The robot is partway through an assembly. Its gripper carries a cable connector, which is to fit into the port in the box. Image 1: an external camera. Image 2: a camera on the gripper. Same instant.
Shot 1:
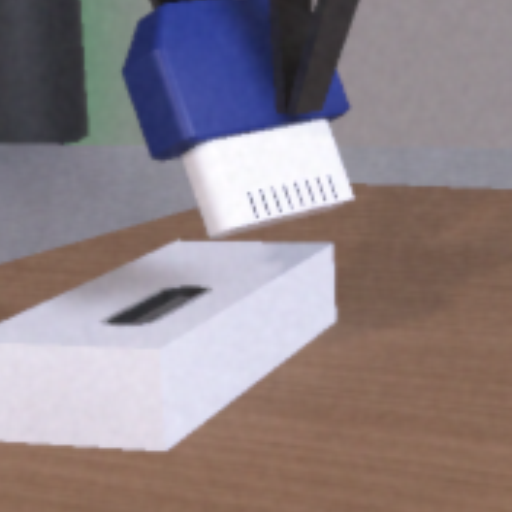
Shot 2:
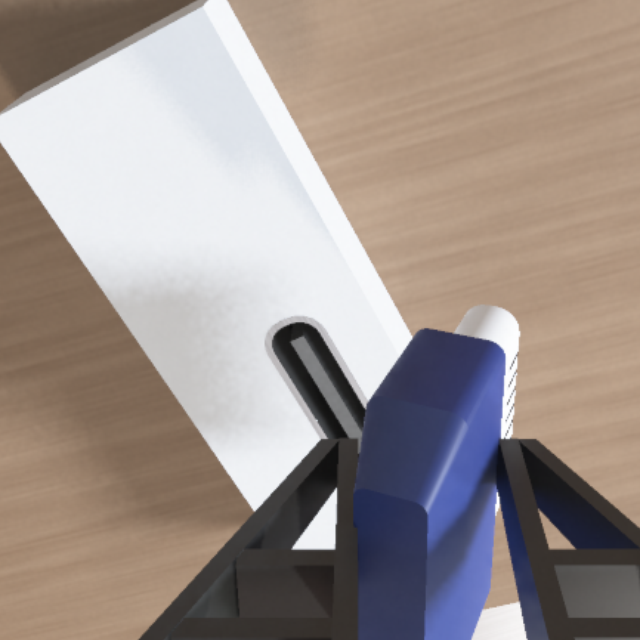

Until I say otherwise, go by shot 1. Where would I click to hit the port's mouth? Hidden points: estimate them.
x=158, y=305
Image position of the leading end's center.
x=284, y=218
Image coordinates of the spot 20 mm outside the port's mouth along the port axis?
x=150, y=160
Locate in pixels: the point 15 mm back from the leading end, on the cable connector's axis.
x=247, y=112
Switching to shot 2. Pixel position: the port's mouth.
x=334, y=403
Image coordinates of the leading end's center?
x=486, y=403
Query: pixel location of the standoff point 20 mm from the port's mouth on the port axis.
x=329, y=509
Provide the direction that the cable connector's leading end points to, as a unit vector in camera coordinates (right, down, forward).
[0.39, -0.40, 0.83]
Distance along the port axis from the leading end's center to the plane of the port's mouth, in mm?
12.4 mm
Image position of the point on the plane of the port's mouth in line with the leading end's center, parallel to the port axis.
x=474, y=347
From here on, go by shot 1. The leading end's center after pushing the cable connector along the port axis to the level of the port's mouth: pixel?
x=288, y=309
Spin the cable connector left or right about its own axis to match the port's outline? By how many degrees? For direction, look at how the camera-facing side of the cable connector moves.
27° right
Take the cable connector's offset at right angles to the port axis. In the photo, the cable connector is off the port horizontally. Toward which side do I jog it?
The left side
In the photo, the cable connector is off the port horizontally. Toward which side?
The right side
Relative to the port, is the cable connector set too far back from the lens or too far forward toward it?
Too far forward toward the lens, 7.2 mm.
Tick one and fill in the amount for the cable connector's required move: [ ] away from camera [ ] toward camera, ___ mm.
Away from camera, 7.2 mm
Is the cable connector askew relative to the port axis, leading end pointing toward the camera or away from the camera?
toward
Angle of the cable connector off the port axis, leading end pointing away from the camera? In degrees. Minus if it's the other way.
-16
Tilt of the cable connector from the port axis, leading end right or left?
right
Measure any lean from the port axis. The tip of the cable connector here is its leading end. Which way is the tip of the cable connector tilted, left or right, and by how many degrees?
Right, 16 degrees
